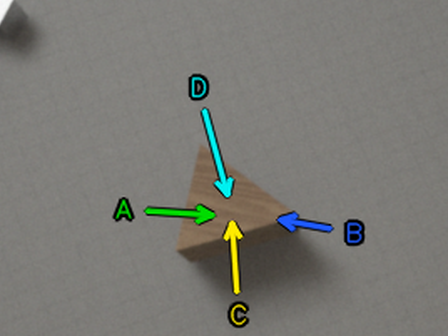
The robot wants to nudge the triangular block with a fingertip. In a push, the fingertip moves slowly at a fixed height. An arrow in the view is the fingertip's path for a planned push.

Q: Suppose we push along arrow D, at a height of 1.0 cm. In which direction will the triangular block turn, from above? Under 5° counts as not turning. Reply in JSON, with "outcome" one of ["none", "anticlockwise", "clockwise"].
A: {"outcome": "anticlockwise"}
